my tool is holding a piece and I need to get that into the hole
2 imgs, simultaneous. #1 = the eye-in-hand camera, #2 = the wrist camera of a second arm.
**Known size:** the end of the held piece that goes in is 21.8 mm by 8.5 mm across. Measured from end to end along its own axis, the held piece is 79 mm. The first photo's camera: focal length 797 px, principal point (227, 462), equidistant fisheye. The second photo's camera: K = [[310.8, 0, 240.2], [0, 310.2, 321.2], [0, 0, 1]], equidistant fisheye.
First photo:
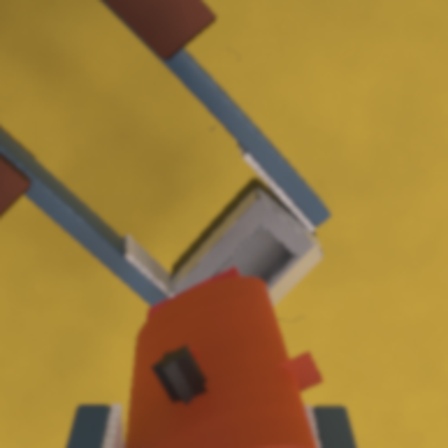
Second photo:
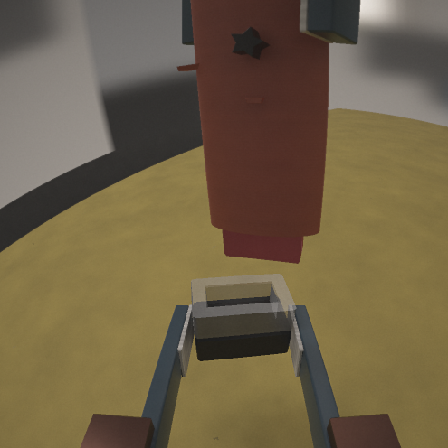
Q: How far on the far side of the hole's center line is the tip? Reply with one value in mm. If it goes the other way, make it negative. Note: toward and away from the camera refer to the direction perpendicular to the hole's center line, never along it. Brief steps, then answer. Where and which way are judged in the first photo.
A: The first photo: tip at (199, 301), hole at (244, 276)
The second photo: tip at (264, 252), hole at (241, 293)
Let g be the gap along the axis, d the offset away from the first photo's camera, and s the offset to the right in the first photo
s ≈ -10.7 mm
In the first photo it looks 4.7 mm out along the axis: 0.37 g + 0.93 d + 0.07 s = 4.7
In the second photo it looks 12.4 mm out along the axis: 0.79 g + 0.48 d + 0.38 s = 12.4
Solving: g = 22.8 mm, d = -3.2 mm
Final answer: -3.2

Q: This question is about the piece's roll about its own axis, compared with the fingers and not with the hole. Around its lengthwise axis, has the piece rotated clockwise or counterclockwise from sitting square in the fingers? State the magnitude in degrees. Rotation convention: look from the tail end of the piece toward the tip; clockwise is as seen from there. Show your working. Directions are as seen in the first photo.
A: Across its tip, its midline runs from (158, 322) to (241, 281)
Square in the fingers, that would run from (152, 302) to (246, 301)
So it's rolled about 27° counterclockwise
Final answer: Counterclockwise, 27°

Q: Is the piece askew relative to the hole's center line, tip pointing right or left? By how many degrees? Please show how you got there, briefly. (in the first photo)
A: Tip at (199, 301)
50 mm back along its center line: (208, 405)
If it were straight, that would be at (194, 420)
The difference has a component of 13.9 px right
At about 5.98 px/mm, that's 13.9 / 5.98 = 2.3 mm
Its tail end leans asin(2.3 / 50) = 3° that way, so its tip points left
Final answer: Left, 3°

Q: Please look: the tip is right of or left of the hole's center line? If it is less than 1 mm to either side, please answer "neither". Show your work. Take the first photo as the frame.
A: Tip at (199, 301), hole at (244, 276)
Gap along the axis ≈ 22.8 mm
Pushed straight in, it lands at (201, 265)
Its miss has a component of 42.9 px left
Scale that way ≈ 4.02 px/mm
Offset = 42.9 / 4.02 = 10.7 mm
Final answer: Left

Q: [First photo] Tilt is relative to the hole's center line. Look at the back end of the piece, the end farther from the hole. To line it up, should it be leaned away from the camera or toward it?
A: Away

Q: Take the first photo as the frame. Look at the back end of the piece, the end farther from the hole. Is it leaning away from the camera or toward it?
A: Toward it

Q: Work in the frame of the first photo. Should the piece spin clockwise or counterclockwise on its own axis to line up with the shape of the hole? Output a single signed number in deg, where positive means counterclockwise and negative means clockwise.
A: 23
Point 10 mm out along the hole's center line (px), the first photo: (245, 292)
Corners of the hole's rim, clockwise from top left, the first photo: (260, 226), (295, 255), (229, 324), (194, 297)
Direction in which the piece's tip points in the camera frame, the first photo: [-0.06, -0.52, 0.85]
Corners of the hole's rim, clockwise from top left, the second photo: (205, 286), (271, 282), (278, 301), (207, 306)
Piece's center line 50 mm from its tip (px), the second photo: (260, 73)
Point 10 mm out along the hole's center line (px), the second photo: (241, 270)
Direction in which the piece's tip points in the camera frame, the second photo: [0.05, 0.72, 0.69]
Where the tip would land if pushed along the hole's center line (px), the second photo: (259, 310)

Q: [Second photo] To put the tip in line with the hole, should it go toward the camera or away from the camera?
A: Away

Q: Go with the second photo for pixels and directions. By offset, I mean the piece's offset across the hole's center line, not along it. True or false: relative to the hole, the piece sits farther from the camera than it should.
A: False

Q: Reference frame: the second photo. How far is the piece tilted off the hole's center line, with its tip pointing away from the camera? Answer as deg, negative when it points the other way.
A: 1
